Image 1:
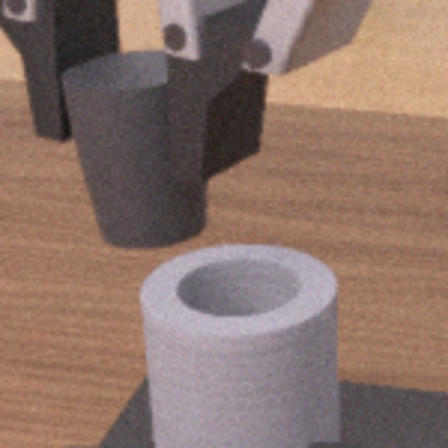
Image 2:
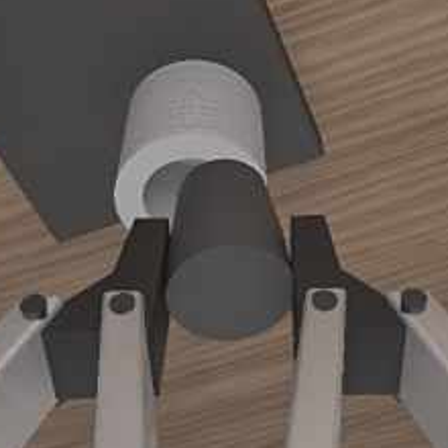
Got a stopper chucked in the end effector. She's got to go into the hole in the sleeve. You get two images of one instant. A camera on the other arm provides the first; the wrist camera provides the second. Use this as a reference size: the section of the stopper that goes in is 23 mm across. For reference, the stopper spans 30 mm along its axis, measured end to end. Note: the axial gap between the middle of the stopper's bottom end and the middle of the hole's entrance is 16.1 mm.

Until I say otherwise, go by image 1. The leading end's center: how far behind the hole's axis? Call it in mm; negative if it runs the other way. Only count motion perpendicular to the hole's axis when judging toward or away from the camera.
-5.3
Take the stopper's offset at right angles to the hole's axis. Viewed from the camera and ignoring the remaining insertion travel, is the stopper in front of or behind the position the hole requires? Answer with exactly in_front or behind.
in_front
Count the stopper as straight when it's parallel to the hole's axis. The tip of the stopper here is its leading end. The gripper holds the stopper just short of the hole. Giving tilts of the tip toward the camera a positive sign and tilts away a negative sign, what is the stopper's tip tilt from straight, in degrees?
+2°
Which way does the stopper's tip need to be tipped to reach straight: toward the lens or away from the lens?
Away from the lens, by 2°.
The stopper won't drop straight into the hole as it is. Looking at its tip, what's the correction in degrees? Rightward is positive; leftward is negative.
-3°
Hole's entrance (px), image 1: [238, 286]
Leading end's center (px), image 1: [154, 227]
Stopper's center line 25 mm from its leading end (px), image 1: [136, 94]
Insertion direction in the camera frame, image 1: [0.04, 0.90, 0.43]
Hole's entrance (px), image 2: [191, 198]
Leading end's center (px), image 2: [222, 195]
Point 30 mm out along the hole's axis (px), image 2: [187, 288]
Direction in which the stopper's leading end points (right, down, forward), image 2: [-0.10, -0.50, 0.86]
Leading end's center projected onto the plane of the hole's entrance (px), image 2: [222, 151]
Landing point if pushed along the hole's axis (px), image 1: [161, 305]
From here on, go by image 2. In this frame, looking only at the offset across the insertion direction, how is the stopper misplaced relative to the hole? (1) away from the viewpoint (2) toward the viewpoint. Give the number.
2
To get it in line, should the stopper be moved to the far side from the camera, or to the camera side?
To the far side from the camera, 14.0 mm.
